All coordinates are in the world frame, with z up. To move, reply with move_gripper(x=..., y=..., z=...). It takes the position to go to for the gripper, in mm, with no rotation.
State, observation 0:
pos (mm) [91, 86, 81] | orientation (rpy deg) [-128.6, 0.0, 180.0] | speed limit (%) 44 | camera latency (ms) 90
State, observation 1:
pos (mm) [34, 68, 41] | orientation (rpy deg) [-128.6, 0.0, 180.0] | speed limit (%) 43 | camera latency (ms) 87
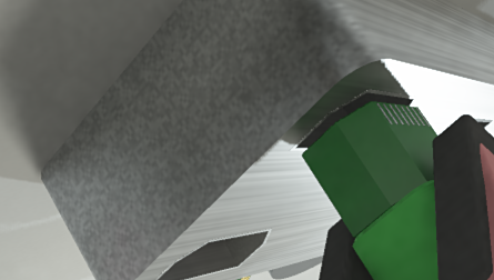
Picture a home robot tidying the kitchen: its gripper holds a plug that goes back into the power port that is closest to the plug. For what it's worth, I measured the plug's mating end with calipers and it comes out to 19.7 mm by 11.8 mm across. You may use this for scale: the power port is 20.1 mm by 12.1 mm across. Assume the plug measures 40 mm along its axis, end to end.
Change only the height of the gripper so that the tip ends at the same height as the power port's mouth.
move_gripper(x=34, y=68, z=40)
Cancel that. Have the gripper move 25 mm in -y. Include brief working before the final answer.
Now at [34, 68, 41]
Move by [0, -25, 0]
x: 34 + 0 = 34
y: 68 - 25 = 43
z: 41 + 0 = 41
Answer: move_gripper(x=34, y=43, z=41)
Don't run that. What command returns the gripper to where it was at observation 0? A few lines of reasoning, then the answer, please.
Now at [34, 68, 41]
Move by [57, 18, 40]
x: 34 + 57 = 91
y: 68 + 18 = 86
z: 41 + 40 = 81
Answer: move_gripper(x=91, y=86, z=81)
